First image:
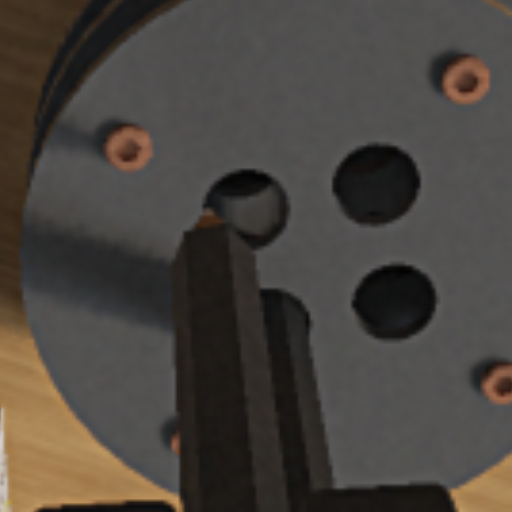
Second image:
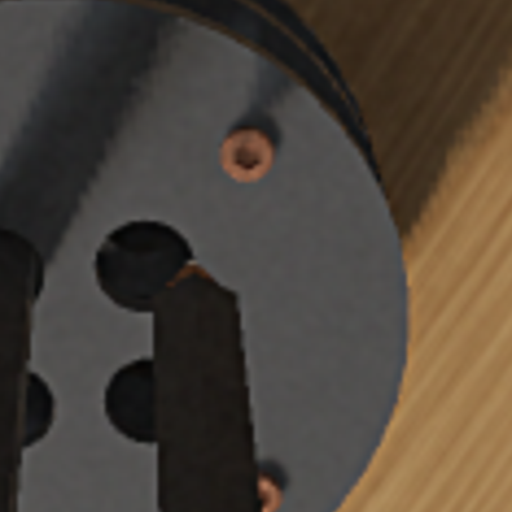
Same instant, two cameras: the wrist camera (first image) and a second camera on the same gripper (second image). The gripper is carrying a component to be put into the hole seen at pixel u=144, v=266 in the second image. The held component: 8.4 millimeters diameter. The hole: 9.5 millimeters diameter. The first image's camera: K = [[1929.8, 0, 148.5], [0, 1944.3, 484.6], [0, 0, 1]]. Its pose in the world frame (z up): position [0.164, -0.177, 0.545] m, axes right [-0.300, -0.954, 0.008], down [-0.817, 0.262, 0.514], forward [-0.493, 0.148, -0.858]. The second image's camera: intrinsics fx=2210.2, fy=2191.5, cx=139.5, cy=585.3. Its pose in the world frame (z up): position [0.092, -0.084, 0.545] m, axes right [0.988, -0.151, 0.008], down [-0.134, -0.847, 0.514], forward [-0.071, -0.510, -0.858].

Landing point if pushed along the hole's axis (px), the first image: (205, 180)
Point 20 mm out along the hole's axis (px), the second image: (147, 355)
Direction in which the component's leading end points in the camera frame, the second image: [-0.01, -0.51, 0.86]
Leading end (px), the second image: (191, 264)
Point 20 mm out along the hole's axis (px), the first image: (256, 290)
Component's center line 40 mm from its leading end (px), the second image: (206, 471)
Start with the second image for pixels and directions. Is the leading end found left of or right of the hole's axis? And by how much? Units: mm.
Right, 4.3 mm
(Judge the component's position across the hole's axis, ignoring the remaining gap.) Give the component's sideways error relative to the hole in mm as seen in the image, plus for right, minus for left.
+4.3 mm
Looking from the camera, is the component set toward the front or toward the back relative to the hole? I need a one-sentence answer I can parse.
It is set toward the front.
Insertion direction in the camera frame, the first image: [-0.01, -0.51, 0.86]
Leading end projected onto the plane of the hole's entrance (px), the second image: (188, 228)
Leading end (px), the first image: (208, 213)
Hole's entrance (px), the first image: (246, 210)
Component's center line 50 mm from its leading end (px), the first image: (229, 457)
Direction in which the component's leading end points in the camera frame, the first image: [-0.01, -0.51, 0.86]
